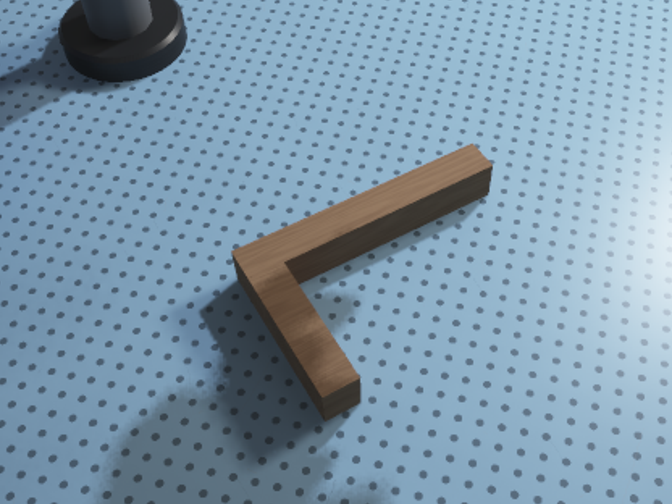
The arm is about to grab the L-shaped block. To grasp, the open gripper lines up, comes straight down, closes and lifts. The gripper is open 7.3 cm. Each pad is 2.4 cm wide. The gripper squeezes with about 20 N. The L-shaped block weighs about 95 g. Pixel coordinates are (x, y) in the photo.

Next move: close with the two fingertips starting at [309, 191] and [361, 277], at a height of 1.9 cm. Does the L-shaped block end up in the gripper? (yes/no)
yes
